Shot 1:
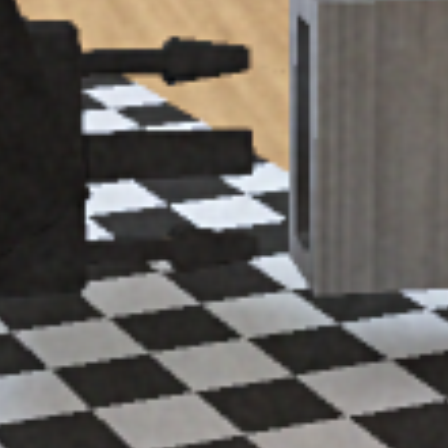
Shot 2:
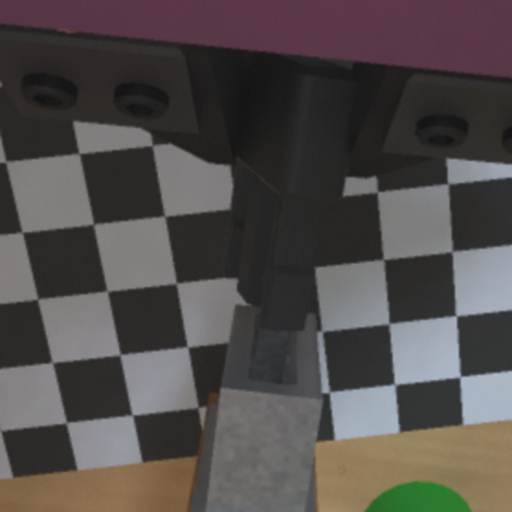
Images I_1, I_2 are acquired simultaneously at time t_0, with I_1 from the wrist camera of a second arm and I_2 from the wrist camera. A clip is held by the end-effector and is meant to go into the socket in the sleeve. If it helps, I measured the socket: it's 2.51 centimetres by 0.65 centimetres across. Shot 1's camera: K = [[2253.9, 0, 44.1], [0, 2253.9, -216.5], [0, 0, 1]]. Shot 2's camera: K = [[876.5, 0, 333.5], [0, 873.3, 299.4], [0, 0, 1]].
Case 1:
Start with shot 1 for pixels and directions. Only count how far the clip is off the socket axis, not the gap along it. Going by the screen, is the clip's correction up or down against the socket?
The correction is up on the screen.
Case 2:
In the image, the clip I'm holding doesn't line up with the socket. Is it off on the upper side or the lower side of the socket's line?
lower
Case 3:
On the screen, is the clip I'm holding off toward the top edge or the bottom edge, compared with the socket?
bottom
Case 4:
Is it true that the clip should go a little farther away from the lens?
Yes
